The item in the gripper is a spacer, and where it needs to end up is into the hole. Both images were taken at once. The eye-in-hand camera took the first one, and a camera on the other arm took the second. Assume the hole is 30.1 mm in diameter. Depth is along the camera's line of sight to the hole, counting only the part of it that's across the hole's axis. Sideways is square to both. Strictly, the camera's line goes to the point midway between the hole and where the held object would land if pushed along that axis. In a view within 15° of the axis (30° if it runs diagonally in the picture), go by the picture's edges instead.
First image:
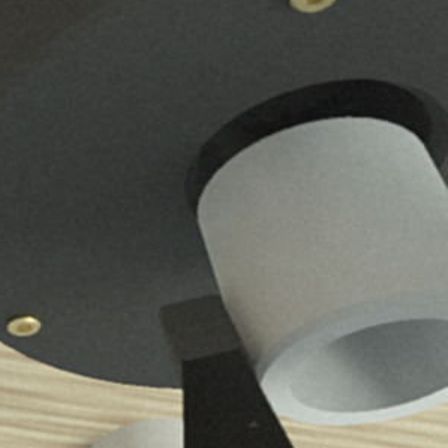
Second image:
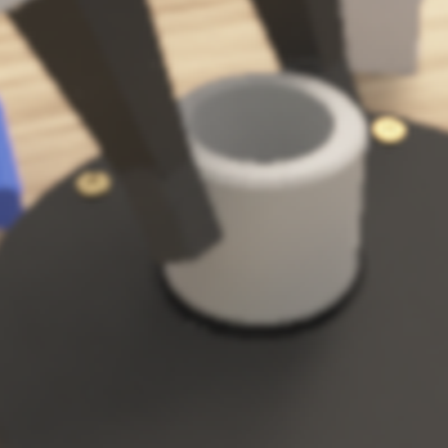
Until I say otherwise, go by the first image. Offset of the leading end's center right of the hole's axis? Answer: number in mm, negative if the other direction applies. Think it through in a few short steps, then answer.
Leading end at [311, 194], hole at [315, 167]
Gap along the axis ≈ 3.0 mm
Pushed straight in, it lands at [304, 176]
Its miss has a component of 13.4 px left
Scale that way ≈ 8.09 px/mm
Offset = 13.4 / 8.09 = 1.7 mm
Final answer: -1.7
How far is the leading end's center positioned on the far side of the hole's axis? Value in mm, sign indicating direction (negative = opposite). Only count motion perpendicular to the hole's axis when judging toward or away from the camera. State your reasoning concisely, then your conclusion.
The first image: leading end at [311, 194], hole at [315, 167]
The second image: leading end at [260, 258], hole at [257, 264]
Let g be the gap along the axis, d the offset away from the first image's camera, and s the offset to the right in the first image
s ≈ -1.7 mm
In the first image it looks 3.1 mm out along the axis: 0.82 g + 0.57 d = 3.1
In the second image it looks 0.4 mm across the axis (right is positive): 0.92 d + 0.39 s = 0.4
Solving: g = 3.0 mm, d = 1.2 mm
Final answer: 1.2
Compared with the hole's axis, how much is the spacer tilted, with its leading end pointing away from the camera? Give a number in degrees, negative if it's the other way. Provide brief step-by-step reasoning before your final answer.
If it were straight, the spacer would be seen about 57° from end-on
It's seen about 56° from end-on
Its back end leans 57 - 56 = 1° closer to the camera, so its leading end points farther from the camera
Final answer: 1
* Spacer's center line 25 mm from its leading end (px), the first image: [384, 368]
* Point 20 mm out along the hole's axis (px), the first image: [367, 301]
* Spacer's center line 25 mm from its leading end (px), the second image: [262, 122]
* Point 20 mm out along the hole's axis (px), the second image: [259, 162]
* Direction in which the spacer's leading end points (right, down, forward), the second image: [-0.05, 0.69, 0.72]
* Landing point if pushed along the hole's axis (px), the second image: [260, 273]
